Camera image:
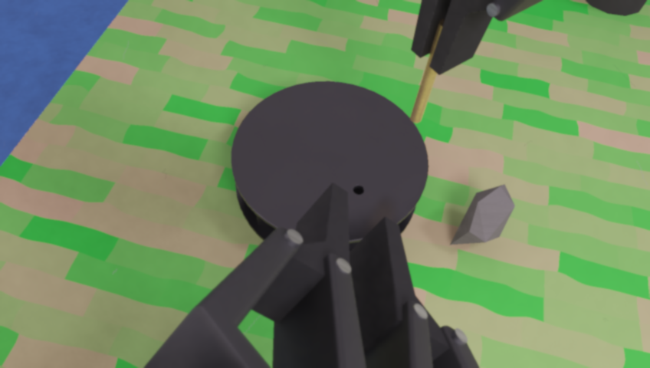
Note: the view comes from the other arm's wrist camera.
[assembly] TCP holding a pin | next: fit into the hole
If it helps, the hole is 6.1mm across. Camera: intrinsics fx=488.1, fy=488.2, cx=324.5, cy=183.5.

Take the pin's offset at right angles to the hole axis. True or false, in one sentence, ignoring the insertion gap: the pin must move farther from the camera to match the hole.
False, it must not move farther from the camera.
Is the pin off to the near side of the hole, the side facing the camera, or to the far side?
far
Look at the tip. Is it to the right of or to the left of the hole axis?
Right
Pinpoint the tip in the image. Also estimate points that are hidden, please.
(415, 118)
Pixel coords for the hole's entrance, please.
(358, 189)
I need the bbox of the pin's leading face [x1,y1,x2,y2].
[410, 114, 421, 122]
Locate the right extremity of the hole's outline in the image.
(363, 191)
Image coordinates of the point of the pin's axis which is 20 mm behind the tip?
(424, 91)
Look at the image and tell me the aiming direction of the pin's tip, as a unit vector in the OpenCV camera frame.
[-0.05, 0.53, 0.84]
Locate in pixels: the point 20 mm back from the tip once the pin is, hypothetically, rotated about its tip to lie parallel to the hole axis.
(424, 91)
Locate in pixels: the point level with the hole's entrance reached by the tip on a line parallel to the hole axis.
(399, 166)
